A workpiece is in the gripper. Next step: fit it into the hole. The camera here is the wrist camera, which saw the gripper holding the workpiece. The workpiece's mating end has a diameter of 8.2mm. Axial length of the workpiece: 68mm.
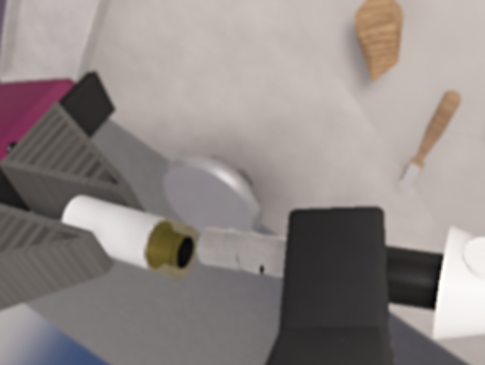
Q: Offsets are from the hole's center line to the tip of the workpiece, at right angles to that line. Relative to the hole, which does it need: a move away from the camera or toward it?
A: away
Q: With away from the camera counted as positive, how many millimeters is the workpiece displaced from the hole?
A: -12.2 mm
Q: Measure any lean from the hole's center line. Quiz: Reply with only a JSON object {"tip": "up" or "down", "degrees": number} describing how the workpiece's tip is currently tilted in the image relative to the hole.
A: {"tip": "down", "degrees": 6}
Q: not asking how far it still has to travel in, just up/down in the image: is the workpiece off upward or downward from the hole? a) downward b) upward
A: b
